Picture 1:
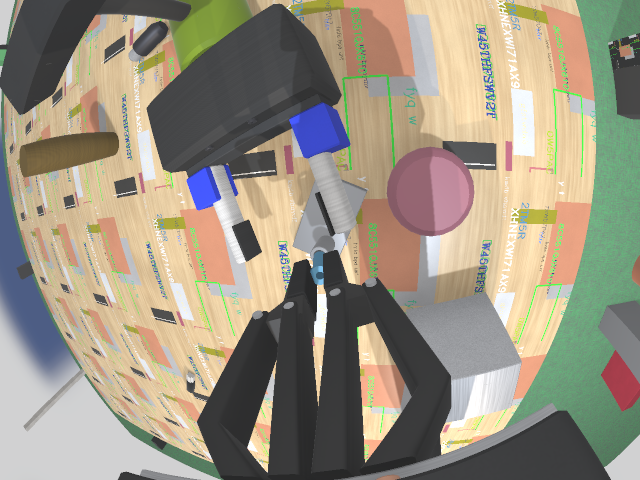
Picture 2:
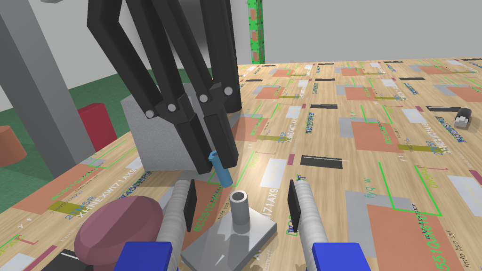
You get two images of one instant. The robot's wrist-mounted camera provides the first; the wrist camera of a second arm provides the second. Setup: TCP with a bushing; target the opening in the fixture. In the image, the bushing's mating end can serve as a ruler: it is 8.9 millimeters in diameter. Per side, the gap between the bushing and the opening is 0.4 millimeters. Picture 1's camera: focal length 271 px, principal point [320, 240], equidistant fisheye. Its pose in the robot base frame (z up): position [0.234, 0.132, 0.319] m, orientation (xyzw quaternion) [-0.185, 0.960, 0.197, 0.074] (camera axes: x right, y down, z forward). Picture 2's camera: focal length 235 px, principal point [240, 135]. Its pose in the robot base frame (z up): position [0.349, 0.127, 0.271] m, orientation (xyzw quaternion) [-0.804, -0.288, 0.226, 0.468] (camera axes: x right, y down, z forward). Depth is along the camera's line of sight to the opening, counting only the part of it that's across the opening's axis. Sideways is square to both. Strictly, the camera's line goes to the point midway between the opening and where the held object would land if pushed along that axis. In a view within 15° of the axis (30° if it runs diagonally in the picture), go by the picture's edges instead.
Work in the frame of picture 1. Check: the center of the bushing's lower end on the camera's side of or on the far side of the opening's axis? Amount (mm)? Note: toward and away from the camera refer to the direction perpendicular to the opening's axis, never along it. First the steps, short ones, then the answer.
Picture 1: tip at [320, 257], opening at [319, 256]
Picture 2: tip at [227, 183], opening at [238, 196]
Let g be the gap along the axis, d the offset away from picture 1's camera, and s the offset to the right in picture 1
s ≈ 0.6 mm
In picture 1 it looks 0.7 mm out along the axis: 0.46 g + 0.89 d = 0.7
In picture 2 it looks 9.8 mm out along the axis: 0.75 g + 0.39 d + 0.54 s = 9.8
Solving: g = 16.7 mm, d = -7.9 mm
Final answer: 7.9 mm to the camera's side
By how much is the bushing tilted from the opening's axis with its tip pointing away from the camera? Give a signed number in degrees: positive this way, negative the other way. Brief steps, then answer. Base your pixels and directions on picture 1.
Tip at [320, 257]
20 mm back along its center line: [320, 271]
If it were straight, that would be at [312, 271]
The difference has a component of 3.3 px towards the camera
At about 1.47 px/mm, that's 3.3 / 1.47 = 2.2 mm
Its back end leans asin(2.2 / 20) = 6° that way, so its tip points away from the camera
Final answer: +6
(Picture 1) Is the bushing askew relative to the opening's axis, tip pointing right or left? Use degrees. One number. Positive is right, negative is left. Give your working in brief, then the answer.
Tip at [320, 257]
20 mm back along its center line: [320, 271]
If it were straight, that would be at [312, 271]
The difference has a component of 6.3 px right
At about 1.71 px/mm, that's 6.3 / 1.71 = 3.7 mm
Its back end leans asin(3.7 / 20) = 11° that way, so its tip points left
Final answer: -11
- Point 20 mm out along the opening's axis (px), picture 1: [313, 268]
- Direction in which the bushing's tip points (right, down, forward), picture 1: [0.00, -0.34, 0.94]
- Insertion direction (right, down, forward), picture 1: [0.22, -0.35, 0.91]
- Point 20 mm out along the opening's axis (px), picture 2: [235, 175]
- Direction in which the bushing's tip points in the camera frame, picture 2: [0.30, 0.87, 0.38]
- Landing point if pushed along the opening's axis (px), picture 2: [230, 201]
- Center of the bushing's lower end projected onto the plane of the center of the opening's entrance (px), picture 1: [325, 247]
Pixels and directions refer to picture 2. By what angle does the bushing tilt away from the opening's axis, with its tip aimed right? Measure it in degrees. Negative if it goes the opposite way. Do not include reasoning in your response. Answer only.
+11
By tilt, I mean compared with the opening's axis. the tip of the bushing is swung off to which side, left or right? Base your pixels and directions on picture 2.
right
